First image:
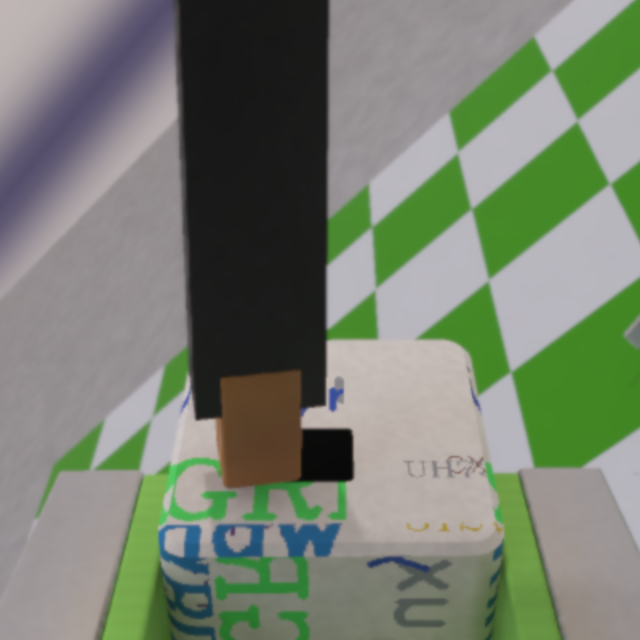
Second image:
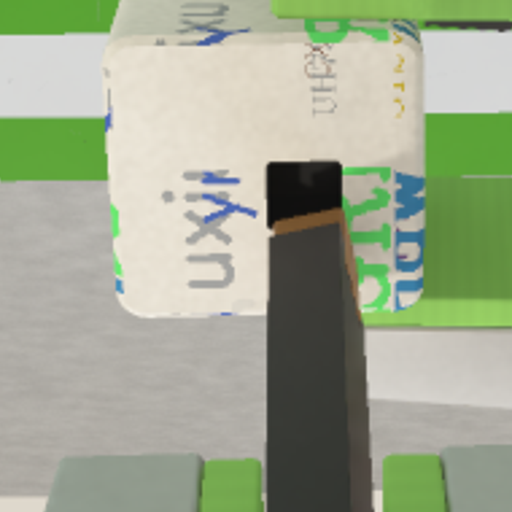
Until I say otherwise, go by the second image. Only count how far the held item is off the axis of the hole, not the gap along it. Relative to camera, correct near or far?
Near
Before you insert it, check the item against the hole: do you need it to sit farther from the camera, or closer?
Closer
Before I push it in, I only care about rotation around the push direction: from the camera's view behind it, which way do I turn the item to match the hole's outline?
Clockwise
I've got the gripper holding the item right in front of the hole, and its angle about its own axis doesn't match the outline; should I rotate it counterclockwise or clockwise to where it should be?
Rotate it 11° clockwise.
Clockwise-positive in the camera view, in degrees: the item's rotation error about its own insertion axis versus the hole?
-11°
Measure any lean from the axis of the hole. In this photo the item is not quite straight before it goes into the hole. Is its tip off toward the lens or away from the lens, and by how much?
Away from the lens, 2°
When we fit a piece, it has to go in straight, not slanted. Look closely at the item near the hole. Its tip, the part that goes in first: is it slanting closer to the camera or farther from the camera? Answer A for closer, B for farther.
B
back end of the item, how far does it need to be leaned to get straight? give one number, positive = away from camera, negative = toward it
+2°
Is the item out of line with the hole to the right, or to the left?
right
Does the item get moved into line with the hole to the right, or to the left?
left
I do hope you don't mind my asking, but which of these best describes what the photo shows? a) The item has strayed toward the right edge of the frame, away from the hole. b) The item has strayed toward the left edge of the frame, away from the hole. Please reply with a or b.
a
